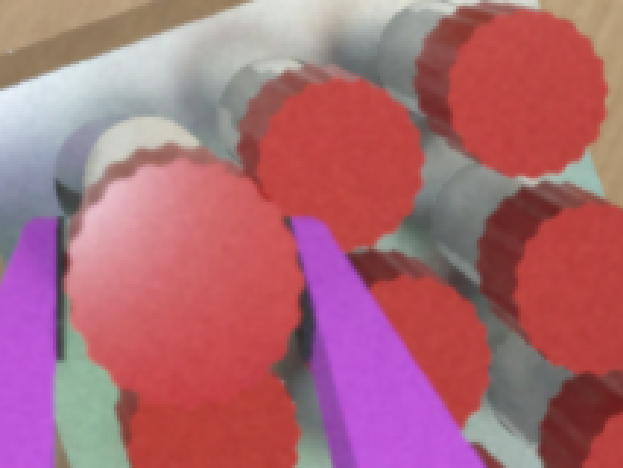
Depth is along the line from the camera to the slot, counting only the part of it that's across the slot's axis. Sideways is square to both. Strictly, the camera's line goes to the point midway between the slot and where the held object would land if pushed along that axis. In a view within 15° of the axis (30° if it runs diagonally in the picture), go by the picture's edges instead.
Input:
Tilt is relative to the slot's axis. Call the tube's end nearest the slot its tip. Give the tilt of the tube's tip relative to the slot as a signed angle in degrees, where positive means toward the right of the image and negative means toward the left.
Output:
+3°
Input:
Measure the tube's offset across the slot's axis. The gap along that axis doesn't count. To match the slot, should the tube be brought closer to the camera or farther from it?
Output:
Farther
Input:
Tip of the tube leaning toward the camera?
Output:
No
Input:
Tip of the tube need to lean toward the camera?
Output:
Yes
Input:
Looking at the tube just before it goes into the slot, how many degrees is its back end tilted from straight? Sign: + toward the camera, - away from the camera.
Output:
+7°
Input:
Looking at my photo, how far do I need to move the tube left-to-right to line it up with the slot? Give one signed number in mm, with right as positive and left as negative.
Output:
-4.4 mm
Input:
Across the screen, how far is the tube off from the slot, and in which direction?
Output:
4.4 mm to the right
